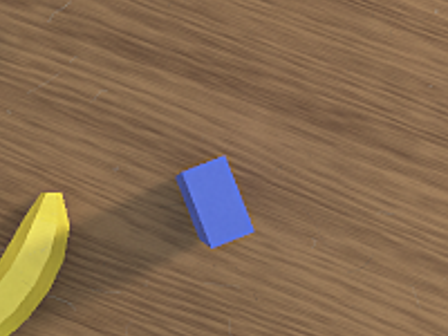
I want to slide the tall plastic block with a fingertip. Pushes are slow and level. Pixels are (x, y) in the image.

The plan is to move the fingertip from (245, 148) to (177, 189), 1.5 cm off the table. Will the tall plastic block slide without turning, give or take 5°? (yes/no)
no

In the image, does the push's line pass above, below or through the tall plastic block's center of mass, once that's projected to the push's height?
Above it

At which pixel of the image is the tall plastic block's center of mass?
(211, 201)
